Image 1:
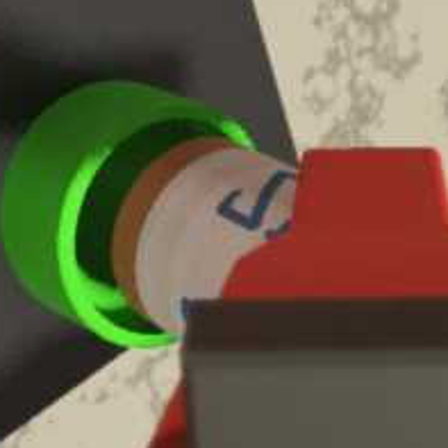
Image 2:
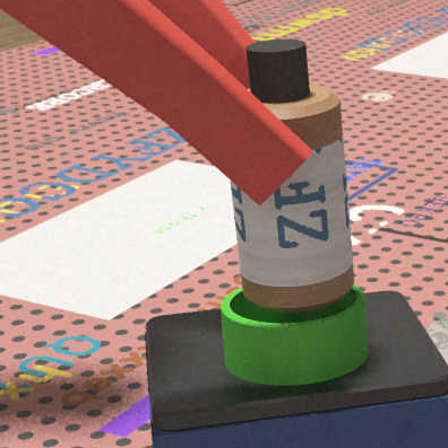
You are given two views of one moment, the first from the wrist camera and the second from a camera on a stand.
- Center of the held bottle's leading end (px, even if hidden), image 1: (187, 228)
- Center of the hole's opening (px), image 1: (171, 229)
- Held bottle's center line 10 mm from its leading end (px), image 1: (231, 252)
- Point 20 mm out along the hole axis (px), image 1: (263, 269)
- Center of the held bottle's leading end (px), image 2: (299, 292)
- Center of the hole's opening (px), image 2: (293, 299)
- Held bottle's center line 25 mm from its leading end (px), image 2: (290, 197)
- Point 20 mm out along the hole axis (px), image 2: (288, 222)
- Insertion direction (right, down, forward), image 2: [0.02, 0.96, 0.29]
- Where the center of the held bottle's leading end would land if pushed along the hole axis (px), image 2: (299, 299)
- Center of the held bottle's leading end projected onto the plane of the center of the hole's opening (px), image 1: (179, 224)

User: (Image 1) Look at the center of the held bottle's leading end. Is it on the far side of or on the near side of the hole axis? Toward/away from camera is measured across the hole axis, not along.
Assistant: Far side

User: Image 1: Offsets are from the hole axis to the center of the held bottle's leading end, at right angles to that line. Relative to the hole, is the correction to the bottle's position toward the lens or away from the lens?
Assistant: Toward the lens

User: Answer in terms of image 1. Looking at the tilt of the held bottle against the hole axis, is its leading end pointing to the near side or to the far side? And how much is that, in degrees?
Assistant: 1.1° to the near side

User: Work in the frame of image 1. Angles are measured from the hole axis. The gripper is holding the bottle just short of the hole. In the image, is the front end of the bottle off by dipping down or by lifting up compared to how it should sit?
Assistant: up
